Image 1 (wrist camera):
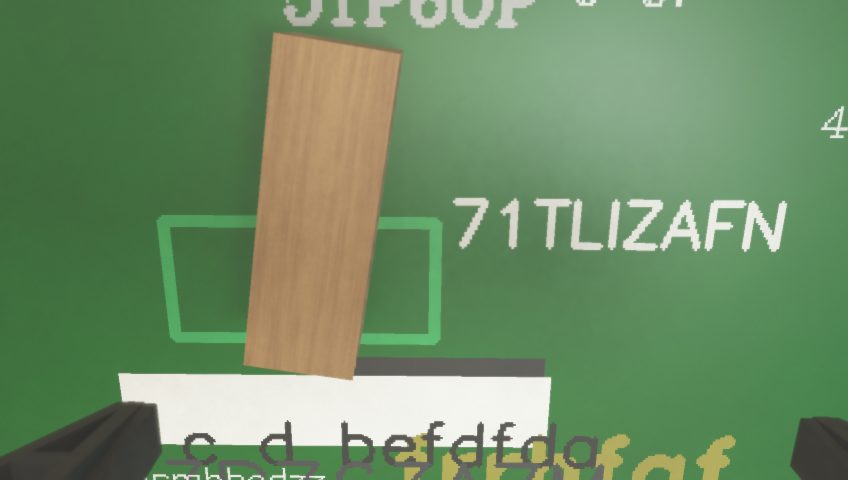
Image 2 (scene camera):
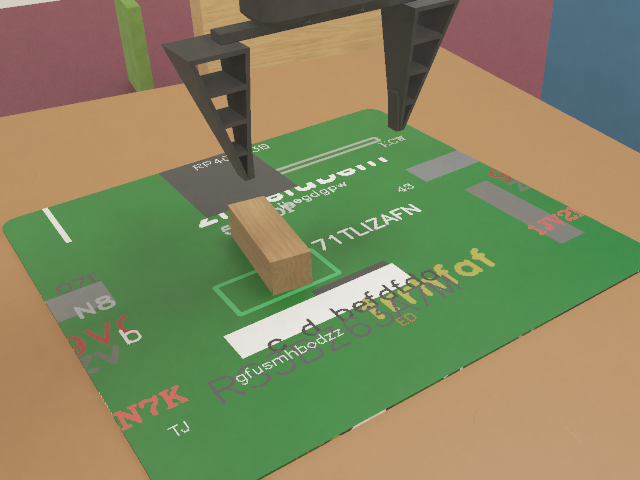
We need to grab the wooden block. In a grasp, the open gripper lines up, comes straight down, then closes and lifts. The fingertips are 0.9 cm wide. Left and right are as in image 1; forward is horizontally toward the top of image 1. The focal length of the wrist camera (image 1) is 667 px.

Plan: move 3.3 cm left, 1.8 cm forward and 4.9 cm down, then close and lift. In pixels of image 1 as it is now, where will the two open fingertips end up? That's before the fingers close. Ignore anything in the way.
(85, 231) and (541, 242)

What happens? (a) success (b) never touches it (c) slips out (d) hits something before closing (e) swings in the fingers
b

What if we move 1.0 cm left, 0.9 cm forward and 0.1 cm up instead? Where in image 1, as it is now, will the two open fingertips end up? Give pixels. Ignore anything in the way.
(88, 379) and (742, 393)
